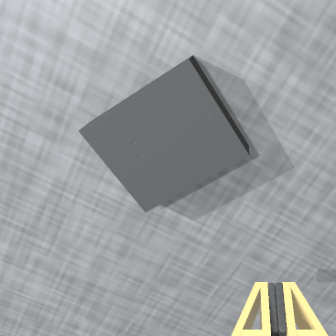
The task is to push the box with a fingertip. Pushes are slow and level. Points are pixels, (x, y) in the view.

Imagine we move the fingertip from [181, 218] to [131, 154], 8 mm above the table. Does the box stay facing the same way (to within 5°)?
No
